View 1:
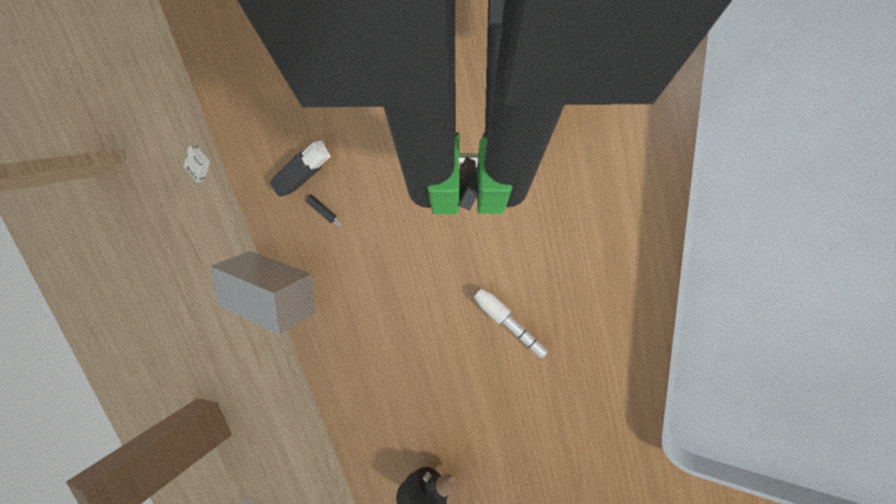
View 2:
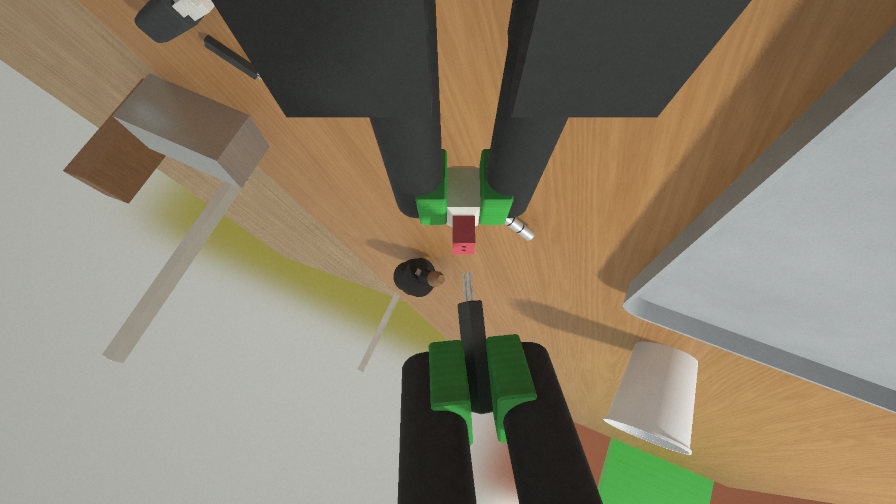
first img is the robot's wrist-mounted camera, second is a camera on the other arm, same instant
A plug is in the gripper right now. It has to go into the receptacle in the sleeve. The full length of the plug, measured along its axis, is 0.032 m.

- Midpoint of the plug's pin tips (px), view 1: (466, 158)
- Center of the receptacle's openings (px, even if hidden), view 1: (466, 178)
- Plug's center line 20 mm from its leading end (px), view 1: (467, 181)
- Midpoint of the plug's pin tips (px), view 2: (466, 273)
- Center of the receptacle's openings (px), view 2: (463, 248)
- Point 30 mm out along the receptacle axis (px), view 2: (464, 361)
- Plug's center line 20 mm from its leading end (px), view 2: (475, 356)
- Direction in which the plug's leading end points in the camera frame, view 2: [-0.10, -0.98, 0.19]
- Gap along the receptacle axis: 0.98 cm
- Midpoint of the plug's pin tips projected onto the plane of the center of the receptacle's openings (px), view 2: (465, 236)
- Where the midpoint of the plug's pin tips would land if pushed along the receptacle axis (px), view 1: (468, 154)

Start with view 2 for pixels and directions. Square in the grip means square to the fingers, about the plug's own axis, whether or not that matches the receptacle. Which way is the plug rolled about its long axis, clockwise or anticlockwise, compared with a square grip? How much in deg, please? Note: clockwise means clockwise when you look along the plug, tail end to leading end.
Clockwise, 25 deg

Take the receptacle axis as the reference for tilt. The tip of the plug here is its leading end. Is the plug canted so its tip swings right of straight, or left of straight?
Left

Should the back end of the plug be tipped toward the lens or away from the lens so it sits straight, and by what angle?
Toward the lens, 10°

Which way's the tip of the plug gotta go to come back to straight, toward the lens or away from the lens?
Away

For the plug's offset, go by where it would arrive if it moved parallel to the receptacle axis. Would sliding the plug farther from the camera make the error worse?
No

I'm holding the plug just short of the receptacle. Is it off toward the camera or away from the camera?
It's off toward the camera.

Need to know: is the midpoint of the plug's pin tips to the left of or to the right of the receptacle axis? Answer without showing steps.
Right

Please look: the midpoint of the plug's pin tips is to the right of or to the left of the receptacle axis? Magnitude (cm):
Right, 0.06 cm

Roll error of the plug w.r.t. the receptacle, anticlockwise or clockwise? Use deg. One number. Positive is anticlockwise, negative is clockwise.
-25

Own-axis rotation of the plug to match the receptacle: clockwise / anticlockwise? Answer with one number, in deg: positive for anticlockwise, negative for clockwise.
25

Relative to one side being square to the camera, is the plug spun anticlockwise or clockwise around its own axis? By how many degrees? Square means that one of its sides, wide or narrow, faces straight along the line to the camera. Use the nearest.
Unclear from this view: somewhere between 33 deg clockwise and 0 deg. I'd look again from closer, or from another side.

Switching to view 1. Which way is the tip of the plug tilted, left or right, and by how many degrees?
Left, 6 degrees
